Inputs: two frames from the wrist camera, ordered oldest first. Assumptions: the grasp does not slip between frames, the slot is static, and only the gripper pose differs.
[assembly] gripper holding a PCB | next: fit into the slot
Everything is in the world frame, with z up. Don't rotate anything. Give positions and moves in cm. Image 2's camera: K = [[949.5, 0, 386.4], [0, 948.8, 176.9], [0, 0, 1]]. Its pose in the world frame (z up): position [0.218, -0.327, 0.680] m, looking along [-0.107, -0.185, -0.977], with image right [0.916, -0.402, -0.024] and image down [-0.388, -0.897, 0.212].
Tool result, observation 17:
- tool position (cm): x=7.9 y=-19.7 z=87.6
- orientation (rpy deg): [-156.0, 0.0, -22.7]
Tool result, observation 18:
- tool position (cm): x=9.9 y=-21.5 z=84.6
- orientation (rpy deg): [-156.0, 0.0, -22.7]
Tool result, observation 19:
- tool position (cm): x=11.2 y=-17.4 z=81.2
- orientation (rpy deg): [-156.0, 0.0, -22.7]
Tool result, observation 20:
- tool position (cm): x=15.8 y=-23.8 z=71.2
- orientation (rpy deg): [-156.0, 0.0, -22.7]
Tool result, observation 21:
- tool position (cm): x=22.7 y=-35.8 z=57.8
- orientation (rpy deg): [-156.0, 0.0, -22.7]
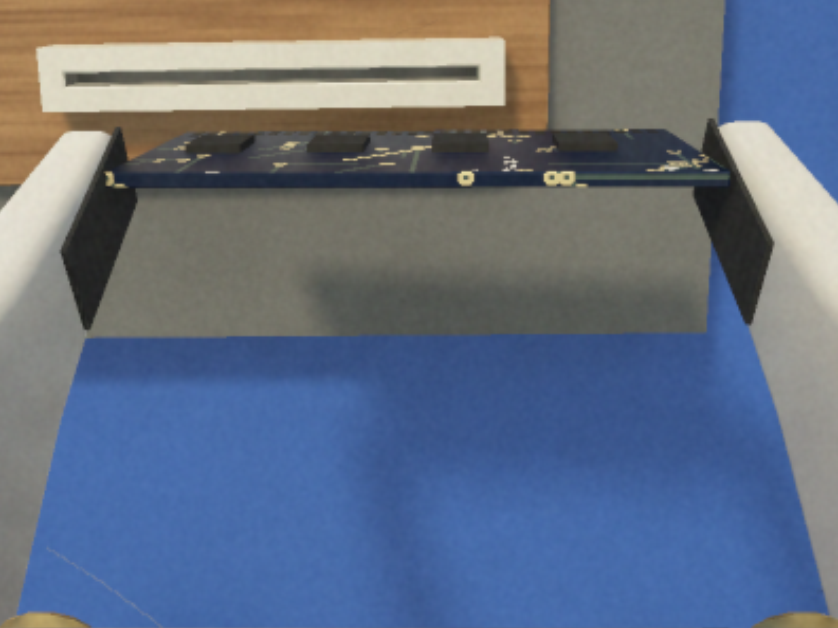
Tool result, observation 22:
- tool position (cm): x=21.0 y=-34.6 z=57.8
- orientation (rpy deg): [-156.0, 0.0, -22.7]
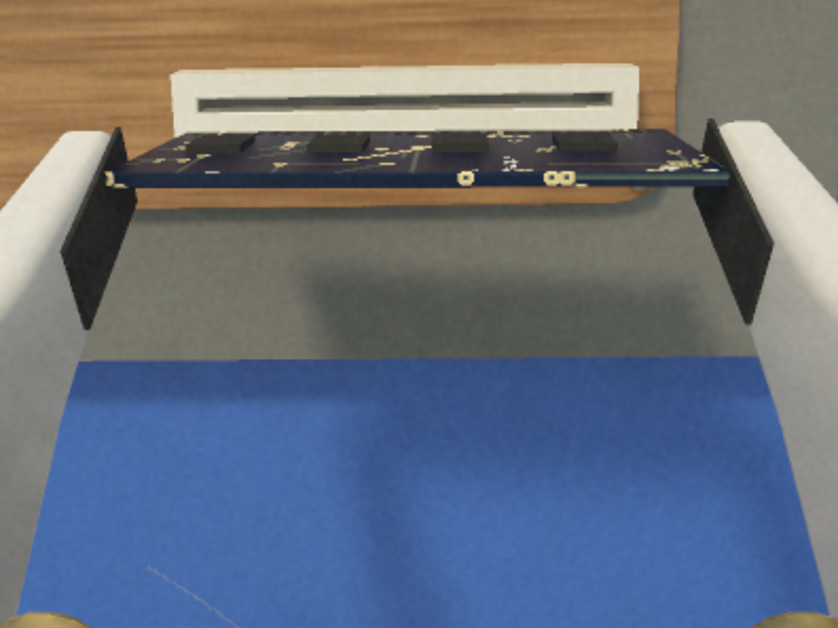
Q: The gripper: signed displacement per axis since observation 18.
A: x=11.1 y=-13.1 z=-26.8

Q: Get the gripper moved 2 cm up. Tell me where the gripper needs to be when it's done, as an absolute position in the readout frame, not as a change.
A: x=21.0 y=-34.6 z=59.8

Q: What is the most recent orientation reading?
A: [-156.0, 0.0, -22.7]
